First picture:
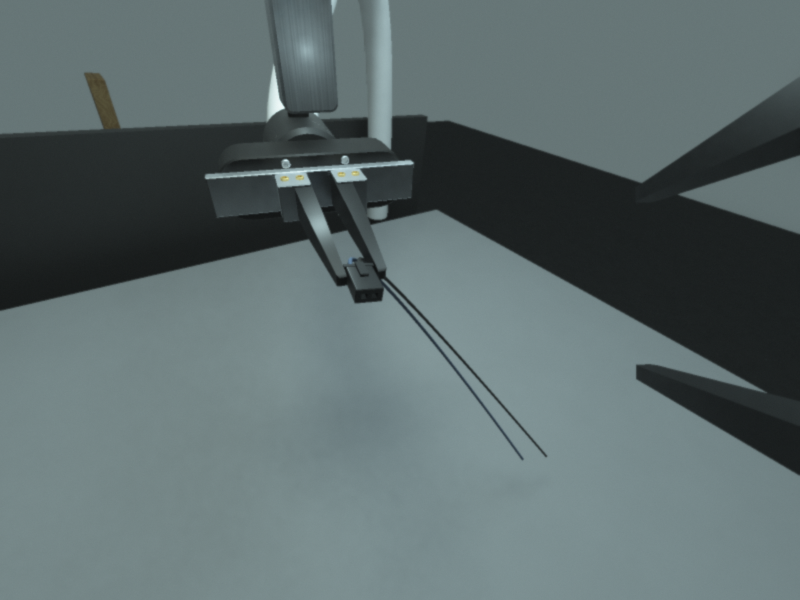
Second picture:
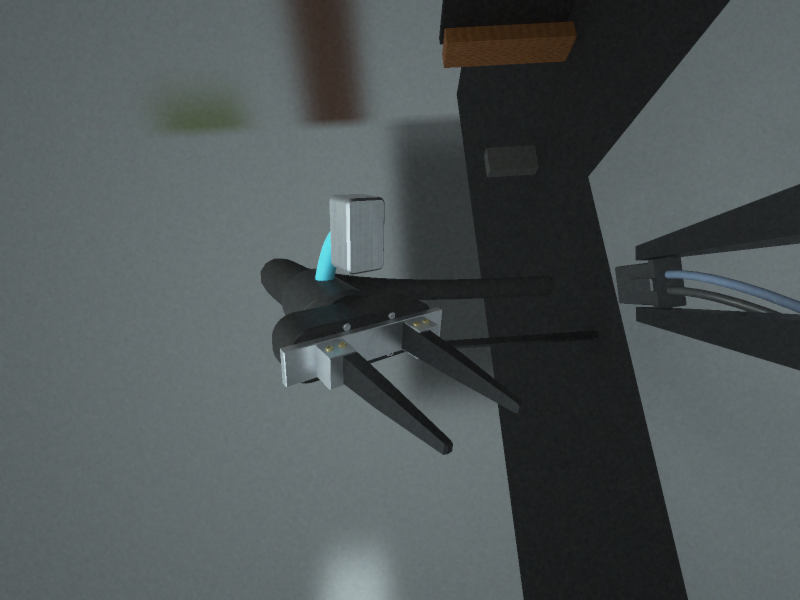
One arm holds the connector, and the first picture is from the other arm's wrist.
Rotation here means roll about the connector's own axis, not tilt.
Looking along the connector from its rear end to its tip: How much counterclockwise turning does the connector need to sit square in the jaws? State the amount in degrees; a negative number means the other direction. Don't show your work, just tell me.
-7

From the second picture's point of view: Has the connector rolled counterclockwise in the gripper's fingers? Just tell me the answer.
yes

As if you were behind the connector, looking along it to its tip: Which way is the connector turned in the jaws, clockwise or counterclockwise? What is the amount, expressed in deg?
7° counterclockwise
